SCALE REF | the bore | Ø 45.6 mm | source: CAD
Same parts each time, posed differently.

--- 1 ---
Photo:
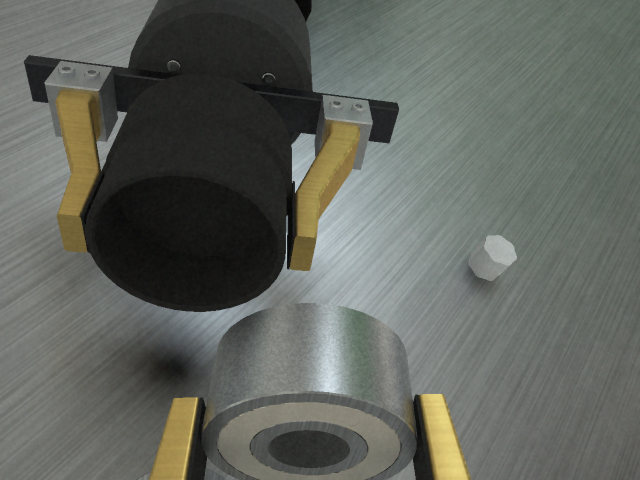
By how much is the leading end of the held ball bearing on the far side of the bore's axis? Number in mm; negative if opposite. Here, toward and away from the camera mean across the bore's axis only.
9.5
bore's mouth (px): [188, 250]
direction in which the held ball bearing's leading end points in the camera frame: [0.02, -0.68, 0.73]

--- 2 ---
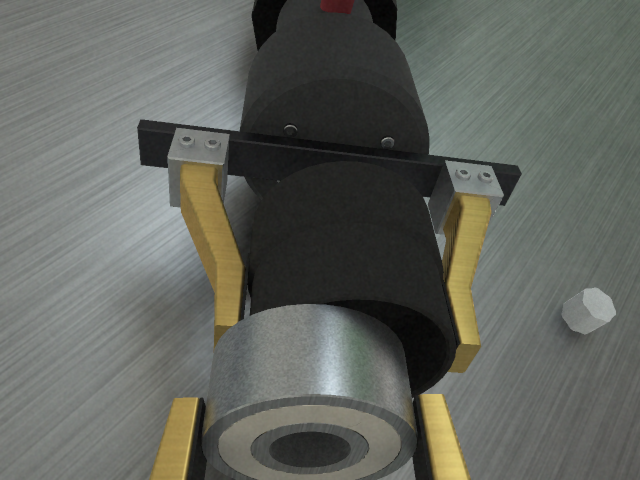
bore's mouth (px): [351, 362]
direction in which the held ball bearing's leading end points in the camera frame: [-0.02, -0.70, 0.72]

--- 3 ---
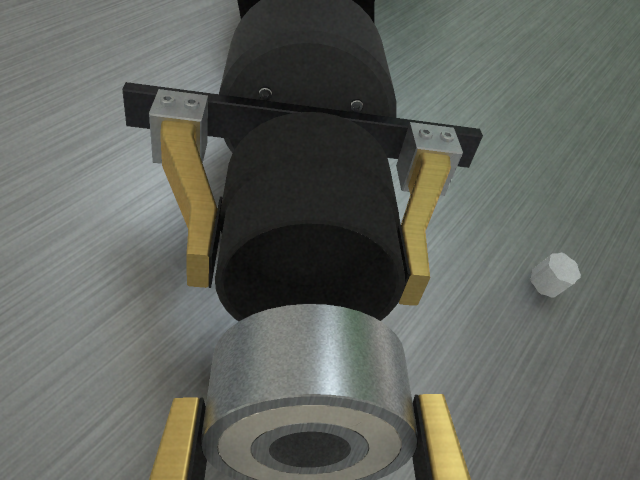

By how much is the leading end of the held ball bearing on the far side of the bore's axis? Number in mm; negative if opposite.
2.6
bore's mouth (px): [310, 288]
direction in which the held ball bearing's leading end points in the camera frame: [-0.02, -0.70, 0.72]

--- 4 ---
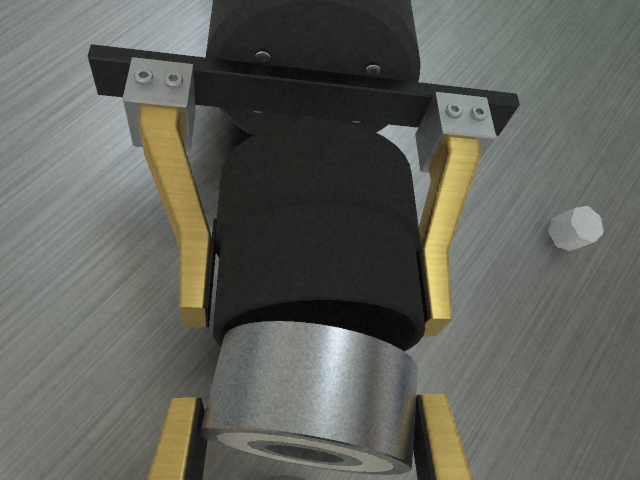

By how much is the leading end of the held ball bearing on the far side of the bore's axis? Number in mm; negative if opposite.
-0.1
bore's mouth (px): [319, 338]
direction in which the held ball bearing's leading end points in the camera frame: [0.15, -0.86, 0.49]

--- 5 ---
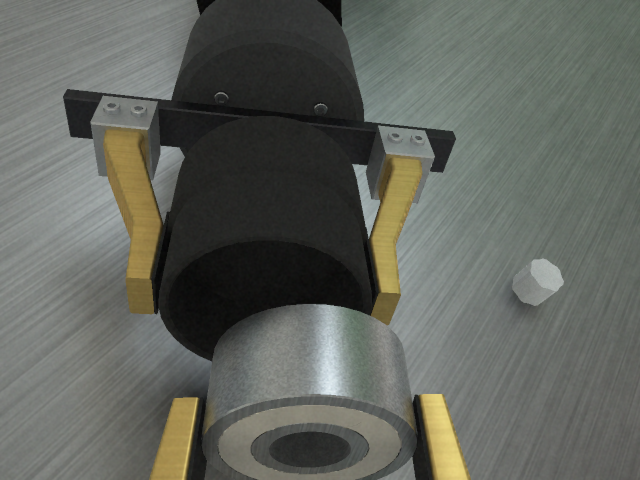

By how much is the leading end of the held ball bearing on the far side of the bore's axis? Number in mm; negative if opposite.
9.7
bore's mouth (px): [267, 312]
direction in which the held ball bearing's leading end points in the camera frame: [-0.02, -0.70, 0.72]

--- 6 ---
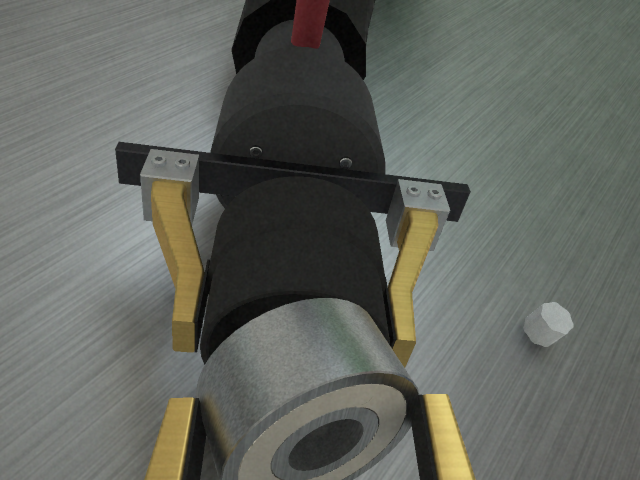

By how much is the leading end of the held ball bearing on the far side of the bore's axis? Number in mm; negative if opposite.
-8.4
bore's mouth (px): [295, 355]
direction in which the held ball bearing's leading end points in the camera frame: [-0.39, -0.59, 0.70]

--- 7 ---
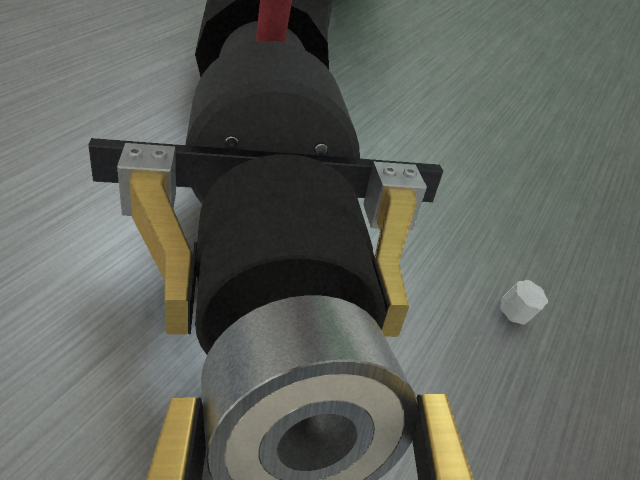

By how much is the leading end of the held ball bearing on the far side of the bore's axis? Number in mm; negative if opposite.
0.0
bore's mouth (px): [292, 326]
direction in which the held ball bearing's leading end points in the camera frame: [-0.24, -0.50, 0.83]

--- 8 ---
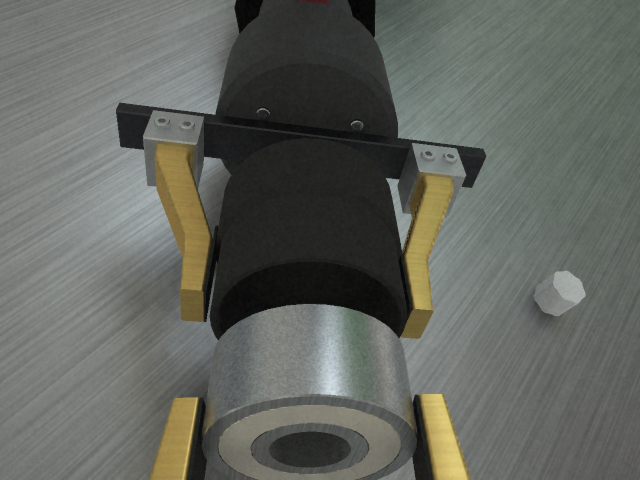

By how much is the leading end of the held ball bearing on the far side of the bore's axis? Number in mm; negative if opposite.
0.0
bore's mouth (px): [308, 324]
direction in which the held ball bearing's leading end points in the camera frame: [-0.02, -0.70, 0.72]
